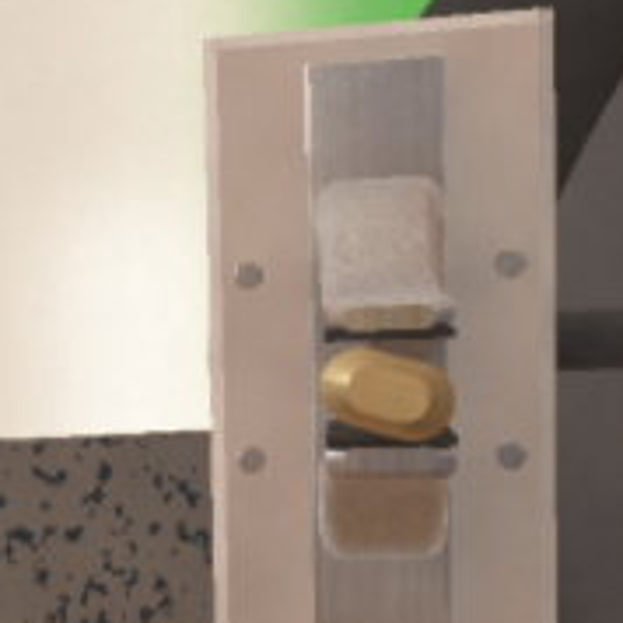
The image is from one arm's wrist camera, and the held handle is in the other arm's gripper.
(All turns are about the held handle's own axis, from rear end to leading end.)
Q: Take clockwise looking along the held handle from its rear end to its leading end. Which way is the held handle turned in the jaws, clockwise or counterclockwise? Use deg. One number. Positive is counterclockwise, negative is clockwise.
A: 17.3
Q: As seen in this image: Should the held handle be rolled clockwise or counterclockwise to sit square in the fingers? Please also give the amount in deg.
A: counterclockwise, 17.3°
